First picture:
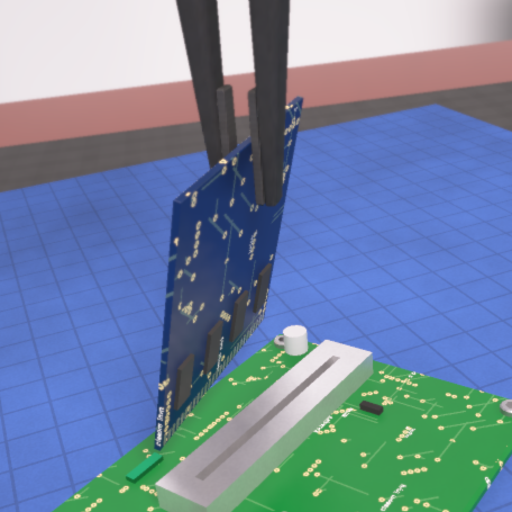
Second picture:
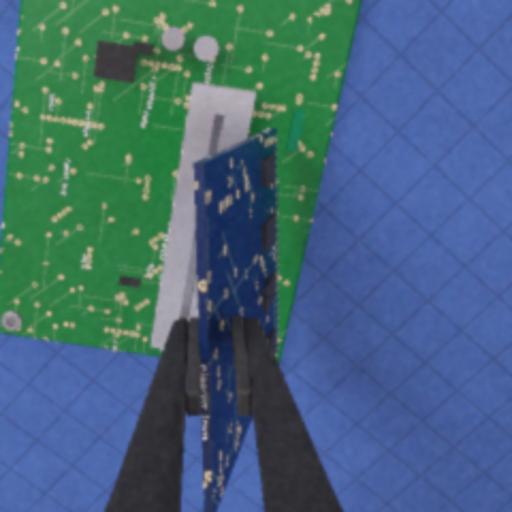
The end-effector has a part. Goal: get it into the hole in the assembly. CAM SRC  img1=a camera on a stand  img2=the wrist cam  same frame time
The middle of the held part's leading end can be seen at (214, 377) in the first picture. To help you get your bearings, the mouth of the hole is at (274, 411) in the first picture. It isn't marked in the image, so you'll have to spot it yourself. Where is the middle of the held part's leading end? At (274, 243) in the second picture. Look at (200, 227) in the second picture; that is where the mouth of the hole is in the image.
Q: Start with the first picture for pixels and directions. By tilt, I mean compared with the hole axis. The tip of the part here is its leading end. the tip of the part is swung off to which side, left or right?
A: left
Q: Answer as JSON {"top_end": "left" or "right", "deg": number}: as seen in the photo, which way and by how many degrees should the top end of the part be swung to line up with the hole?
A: {"top_end": "left", "deg": 12.3}
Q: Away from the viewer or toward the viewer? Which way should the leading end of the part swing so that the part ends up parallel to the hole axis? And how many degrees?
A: Toward, 12.6°
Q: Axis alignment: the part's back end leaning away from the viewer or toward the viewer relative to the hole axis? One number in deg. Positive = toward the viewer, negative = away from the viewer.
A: 12.6
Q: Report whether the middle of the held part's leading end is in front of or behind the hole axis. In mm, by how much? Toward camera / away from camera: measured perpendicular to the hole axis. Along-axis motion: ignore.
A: Behind, 12.5 mm
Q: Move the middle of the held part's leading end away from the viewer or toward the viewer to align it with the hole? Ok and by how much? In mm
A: Toward, 12.5 mm
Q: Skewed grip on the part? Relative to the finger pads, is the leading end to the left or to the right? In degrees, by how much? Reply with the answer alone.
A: Left, 14.7°
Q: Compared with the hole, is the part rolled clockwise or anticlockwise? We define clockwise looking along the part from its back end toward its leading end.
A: Anticlockwise
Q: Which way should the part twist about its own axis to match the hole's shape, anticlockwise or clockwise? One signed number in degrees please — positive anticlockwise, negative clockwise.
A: -11.7
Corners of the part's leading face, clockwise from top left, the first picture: (257, 319), (262, 321), (161, 449), (155, 446)
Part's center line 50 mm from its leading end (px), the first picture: (236, 216)
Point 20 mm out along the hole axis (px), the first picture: (267, 342)
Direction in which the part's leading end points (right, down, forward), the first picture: [-0.15, 0.77, 0.62]
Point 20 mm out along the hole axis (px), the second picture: (202, 253)
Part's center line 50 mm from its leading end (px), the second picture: (230, 310)
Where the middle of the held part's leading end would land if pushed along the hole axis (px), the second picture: (272, 237)
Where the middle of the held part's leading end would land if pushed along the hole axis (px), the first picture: (216, 391)
